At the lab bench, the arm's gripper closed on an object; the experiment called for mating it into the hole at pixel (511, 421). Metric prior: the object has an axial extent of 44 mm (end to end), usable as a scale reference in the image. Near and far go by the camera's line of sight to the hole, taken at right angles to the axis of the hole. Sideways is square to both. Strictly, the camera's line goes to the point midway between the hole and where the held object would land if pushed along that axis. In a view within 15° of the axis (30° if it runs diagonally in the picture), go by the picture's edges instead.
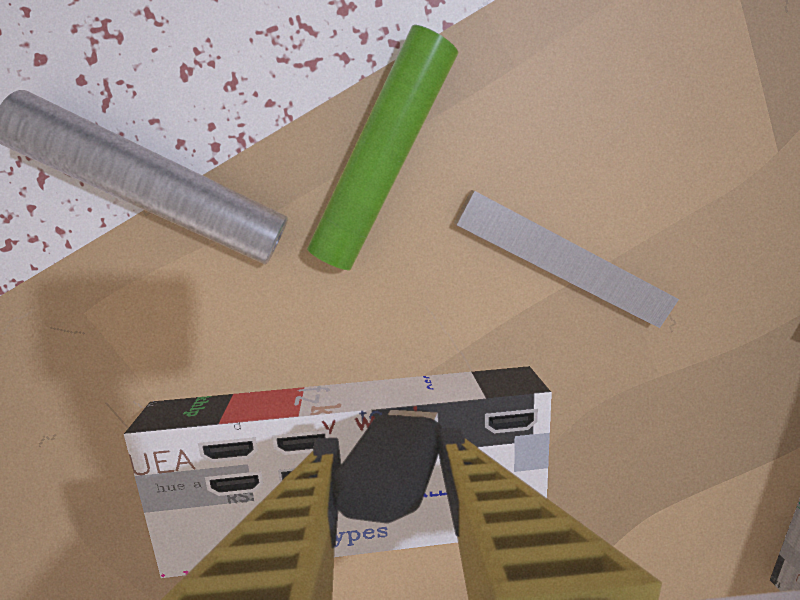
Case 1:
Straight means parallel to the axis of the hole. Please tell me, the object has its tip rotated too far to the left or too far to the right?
Too far to the right.
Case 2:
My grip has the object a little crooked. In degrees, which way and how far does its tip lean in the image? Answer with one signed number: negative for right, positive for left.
-16°
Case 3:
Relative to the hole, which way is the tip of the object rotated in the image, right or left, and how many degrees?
Right, 16 degrees
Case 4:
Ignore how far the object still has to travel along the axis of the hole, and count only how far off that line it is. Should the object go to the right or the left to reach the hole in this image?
The right
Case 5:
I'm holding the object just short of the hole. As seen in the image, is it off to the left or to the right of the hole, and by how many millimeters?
To the left, 26 mm
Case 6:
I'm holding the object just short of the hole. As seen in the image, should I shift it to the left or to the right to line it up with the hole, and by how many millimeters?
To the right, 26 mm
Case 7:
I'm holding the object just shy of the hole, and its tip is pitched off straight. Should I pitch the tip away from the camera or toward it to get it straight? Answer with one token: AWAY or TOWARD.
TOWARD
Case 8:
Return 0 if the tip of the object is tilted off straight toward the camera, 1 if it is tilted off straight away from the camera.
1
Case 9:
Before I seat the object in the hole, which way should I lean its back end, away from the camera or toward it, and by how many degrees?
Away from the camera, by 13 degrees.
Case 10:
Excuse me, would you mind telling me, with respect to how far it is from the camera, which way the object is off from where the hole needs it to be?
Too near the camera
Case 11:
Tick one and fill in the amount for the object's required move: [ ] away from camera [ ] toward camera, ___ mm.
Away from camera, 16 mm
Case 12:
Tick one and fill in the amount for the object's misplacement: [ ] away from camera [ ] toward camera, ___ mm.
Toward camera, 16 mm
